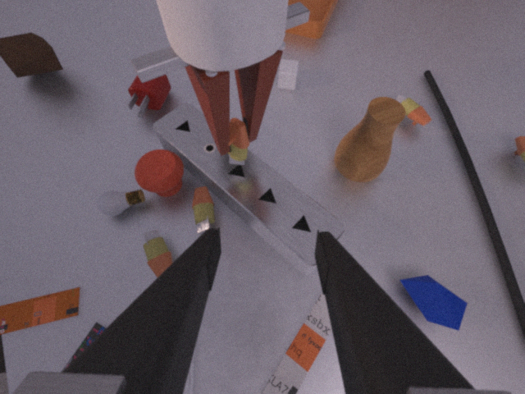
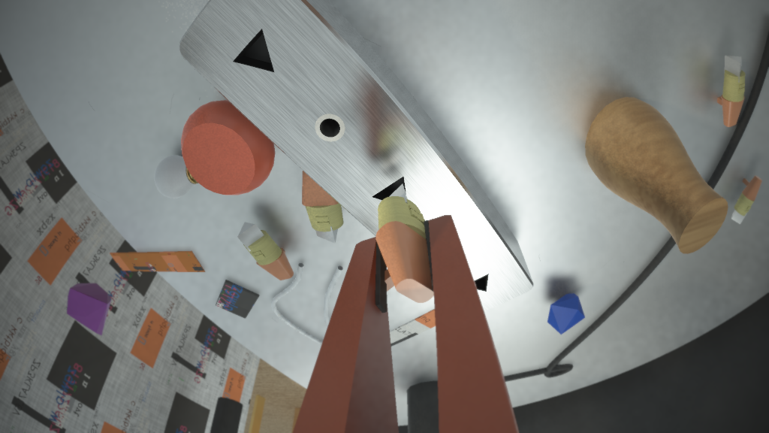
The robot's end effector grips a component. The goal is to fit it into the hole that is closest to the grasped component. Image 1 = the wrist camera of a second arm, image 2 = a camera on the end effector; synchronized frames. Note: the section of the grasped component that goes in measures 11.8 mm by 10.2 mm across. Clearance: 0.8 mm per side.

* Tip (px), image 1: (237, 161)
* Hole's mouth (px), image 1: (237, 171)
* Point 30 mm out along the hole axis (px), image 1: (234, 148)
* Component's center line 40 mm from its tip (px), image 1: (237, 122)
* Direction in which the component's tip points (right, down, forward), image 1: [-0.08, 0.53, 0.84]
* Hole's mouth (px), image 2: (394, 194)
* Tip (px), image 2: (397, 200)
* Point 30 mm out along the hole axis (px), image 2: (395, 254)
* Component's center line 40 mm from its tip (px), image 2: (415, 291)
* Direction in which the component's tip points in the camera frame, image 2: [-0.07, -0.57, 0.82]
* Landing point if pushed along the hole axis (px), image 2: (397, 185)
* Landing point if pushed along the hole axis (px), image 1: (238, 167)
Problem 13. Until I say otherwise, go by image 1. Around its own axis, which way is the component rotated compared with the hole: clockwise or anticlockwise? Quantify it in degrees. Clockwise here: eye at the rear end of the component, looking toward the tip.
Anticlockwise, 8 deg
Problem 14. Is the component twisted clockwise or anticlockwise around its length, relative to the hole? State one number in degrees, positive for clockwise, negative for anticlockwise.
-8
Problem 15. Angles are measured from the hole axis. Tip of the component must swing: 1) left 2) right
2
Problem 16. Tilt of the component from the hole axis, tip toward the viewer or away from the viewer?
Toward
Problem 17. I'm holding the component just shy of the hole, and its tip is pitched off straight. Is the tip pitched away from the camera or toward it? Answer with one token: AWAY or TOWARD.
TOWARD
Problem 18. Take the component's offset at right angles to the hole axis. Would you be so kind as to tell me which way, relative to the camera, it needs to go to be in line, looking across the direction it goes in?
Toward the camera
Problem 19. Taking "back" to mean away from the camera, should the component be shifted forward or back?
forward
